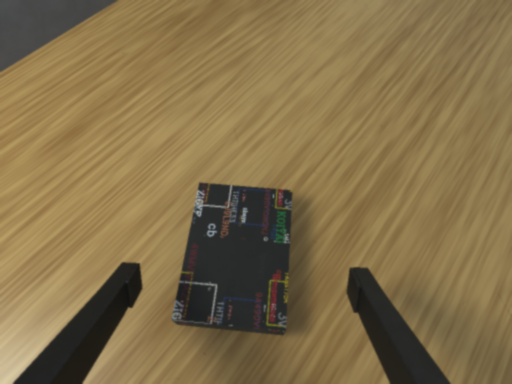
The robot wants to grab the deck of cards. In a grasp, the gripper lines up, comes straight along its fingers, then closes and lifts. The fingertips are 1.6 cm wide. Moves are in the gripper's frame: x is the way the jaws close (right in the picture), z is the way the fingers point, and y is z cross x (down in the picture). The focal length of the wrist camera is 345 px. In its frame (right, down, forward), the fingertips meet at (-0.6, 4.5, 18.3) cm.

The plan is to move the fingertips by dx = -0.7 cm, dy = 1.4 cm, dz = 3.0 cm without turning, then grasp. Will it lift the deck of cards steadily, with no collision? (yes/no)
yes
